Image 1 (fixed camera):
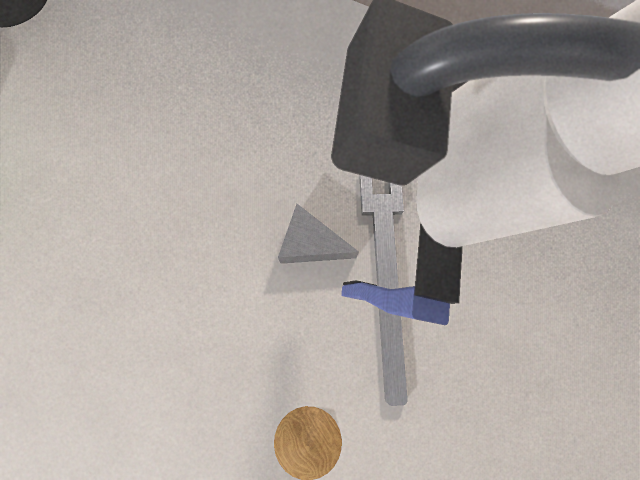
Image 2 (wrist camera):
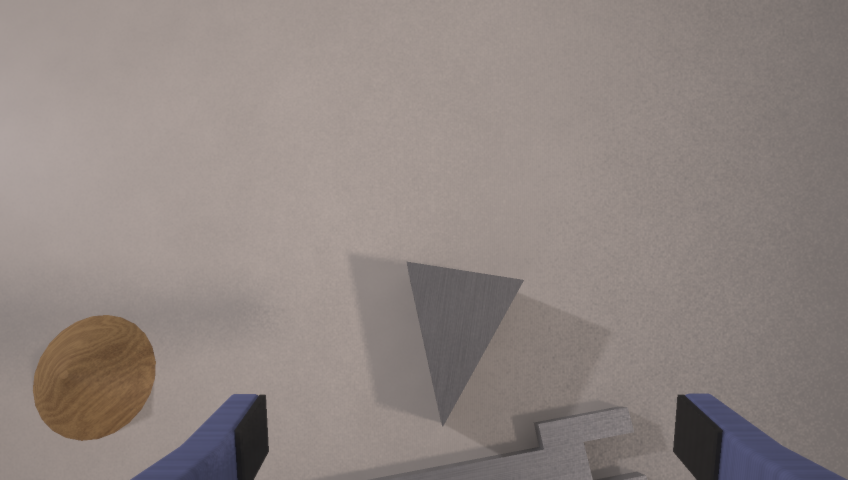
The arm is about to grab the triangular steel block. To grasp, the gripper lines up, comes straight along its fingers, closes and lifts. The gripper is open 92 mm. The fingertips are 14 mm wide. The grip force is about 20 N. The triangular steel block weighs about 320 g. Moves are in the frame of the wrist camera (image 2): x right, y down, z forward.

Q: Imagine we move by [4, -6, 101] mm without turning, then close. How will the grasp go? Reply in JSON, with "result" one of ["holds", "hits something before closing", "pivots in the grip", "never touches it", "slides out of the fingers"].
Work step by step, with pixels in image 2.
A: Open fingertips: [349, 323] and [567, 323]
Their height above the table: 19 mm
Way in: clear.
The fingers overlap it by 11 mm from their tips.
Width at the pads: 37 mm
Once gripped, the pads press on it about 20° from head-on.
Weight: about 320 g
Center of mass: [456, 323]
The pads can hold that.
Answer: {"result": "holds"}
